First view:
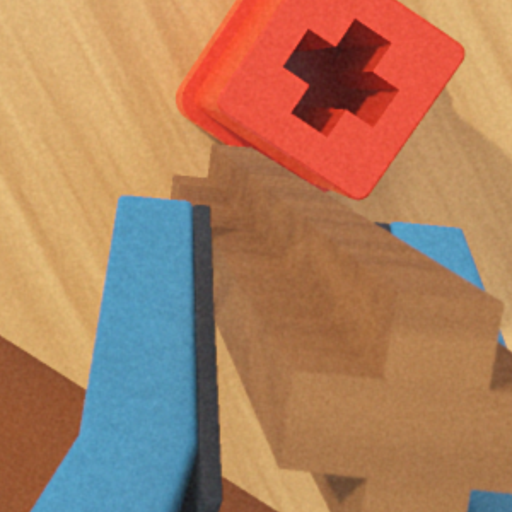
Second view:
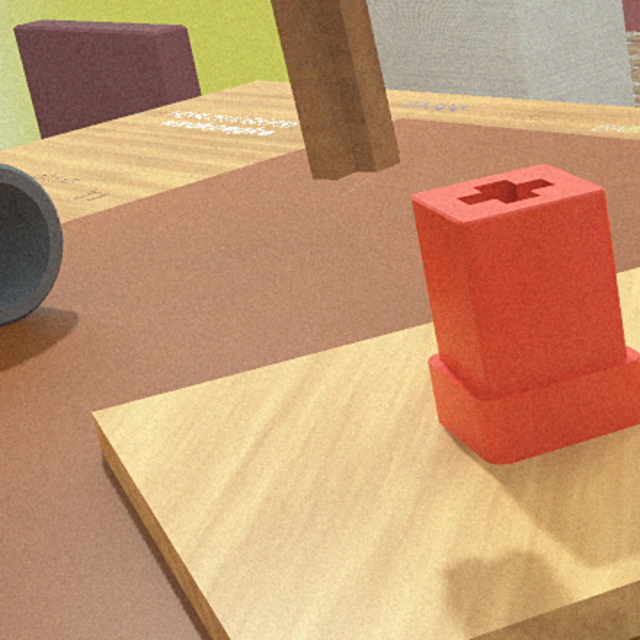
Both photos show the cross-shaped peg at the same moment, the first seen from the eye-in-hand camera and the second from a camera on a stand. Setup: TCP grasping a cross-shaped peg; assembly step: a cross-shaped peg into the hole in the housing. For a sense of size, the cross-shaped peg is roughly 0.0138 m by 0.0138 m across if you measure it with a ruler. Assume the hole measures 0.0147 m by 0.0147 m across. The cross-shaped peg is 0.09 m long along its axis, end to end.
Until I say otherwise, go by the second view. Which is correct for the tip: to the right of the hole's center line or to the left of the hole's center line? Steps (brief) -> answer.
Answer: Tip at (356, 166), hole at (506, 191)
Gap along the axis ≈ 7.9 mm
Pushed straight in, it lands at (366, 215)
Its miss has a component of 142.0 px to the left
Scale that way ≈ 6.44 px/mm
Offset = 142.0 / 6.44 = 22.0 mm
Answer: left
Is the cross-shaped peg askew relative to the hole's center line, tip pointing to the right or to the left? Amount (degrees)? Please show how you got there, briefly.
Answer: Tip at (356, 166)
20 mm back along its center line: (327, 37)
If it were straight, that would be at (332, 36)
The difference has a component of 4.8 px to the left
At about 6.79 px/mm, that's 4.8 / 6.79 = 0.7 mm
Its rear end leans asin(0.7 / 20) = 2° that way, so its tip points to the right
Answer: right, 2 degrees
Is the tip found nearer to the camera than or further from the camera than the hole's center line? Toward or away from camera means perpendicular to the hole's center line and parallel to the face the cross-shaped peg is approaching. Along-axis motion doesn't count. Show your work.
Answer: The second view: tip at (356, 166), hole at (506, 191)
The first view: tip at (224, 199), hole at (340, 78)
Let g be the gap along the axis, d the offset away from the second view's camera, and s the offset to the right in the second view
s ≈ -22.1 mm
In the second view it looks 7.0 mm out along the axis: 0.97 g + 0.24 d + 0.01 s = 7.0
In the first view it looks 15.0 mm across the axis (down is positive): -0.79 d - 0.62 s = 15.0
Solving: g = 7.9 mm, d = -1.6 mm
Answer: nearer
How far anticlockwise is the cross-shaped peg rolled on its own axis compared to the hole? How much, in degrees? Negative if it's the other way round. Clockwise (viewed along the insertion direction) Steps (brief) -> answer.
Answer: Across its tip, its midline runs from (324, 179) to (387, 153)
Matched to the hole, that would run from (313, 177) to (399, 155)
So it's rolled about 27° anticlockwise
Answer: 27
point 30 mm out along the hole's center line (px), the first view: (407, 76)
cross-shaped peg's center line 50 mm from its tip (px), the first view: (289, 275)
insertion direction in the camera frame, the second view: [0.11, 0.92, 0.37]
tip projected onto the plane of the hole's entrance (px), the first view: (216, 193)
